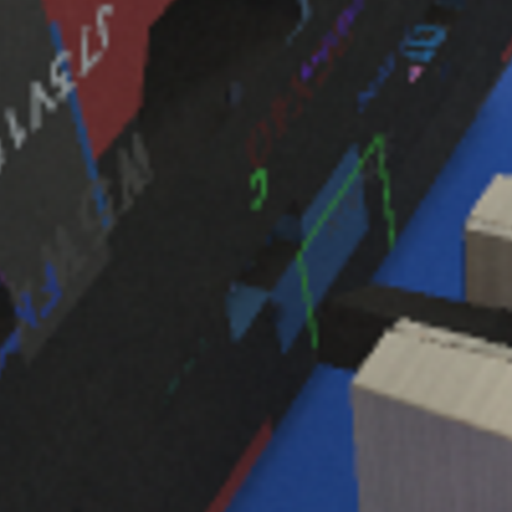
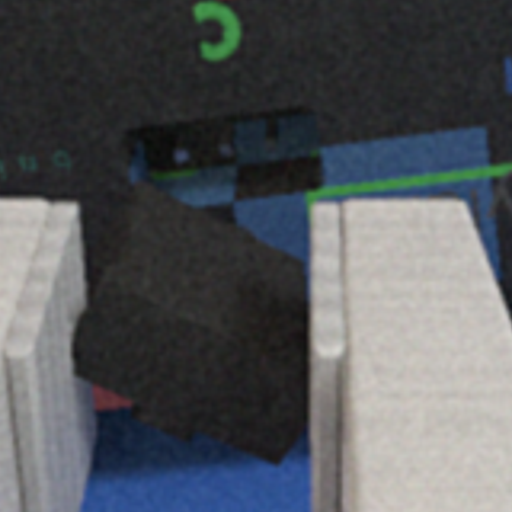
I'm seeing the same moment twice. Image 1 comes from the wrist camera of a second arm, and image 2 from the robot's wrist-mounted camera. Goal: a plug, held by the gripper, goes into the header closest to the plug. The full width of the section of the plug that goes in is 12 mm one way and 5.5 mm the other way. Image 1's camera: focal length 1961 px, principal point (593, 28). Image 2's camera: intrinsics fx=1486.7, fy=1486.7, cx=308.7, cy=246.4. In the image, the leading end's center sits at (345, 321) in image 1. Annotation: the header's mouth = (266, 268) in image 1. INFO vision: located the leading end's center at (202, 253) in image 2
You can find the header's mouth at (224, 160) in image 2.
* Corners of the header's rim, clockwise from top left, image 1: (296, 194), (305, 243), (235, 345), (224, 296)
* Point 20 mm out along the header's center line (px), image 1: (475, 330)
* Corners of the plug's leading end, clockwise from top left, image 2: (135, 175), (308, 261), (264, 327), (94, 246)
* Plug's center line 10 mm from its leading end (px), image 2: (198, 338)
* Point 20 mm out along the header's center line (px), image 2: (198, 323)
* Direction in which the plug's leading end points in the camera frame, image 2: [-0.04, -0.47, 0.88]
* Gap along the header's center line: 8.1 mm
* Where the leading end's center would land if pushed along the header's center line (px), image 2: (212, 193)
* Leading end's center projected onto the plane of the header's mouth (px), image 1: (263, 296)

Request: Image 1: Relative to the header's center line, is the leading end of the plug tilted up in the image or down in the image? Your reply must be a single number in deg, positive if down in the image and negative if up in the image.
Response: 3

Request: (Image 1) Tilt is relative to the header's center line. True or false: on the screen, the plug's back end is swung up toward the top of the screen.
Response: True

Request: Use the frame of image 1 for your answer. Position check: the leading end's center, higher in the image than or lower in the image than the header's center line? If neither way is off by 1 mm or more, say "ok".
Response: Lower

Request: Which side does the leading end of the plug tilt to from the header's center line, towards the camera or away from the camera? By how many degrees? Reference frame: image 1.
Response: Towards, 1 deg

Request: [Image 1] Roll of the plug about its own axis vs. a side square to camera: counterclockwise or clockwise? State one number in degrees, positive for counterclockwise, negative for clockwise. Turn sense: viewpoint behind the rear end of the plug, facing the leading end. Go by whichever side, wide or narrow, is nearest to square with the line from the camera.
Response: 13

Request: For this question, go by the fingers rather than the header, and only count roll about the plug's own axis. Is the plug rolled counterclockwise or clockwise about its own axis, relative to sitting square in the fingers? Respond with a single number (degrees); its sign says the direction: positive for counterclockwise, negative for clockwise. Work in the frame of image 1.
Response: -30

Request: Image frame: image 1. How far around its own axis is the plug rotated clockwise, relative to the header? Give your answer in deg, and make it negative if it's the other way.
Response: 39

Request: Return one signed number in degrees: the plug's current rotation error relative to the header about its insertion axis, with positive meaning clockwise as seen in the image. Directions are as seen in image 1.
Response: 39

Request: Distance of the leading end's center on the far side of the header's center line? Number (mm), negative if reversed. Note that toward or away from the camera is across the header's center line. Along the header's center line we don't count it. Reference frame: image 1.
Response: 1.1

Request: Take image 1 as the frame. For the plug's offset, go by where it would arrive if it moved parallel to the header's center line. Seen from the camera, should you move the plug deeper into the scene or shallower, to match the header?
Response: Shallower
